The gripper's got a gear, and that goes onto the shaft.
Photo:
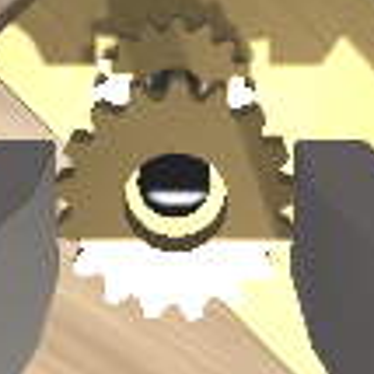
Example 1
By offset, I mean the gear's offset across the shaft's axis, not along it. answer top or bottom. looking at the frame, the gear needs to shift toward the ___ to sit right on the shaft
bottom
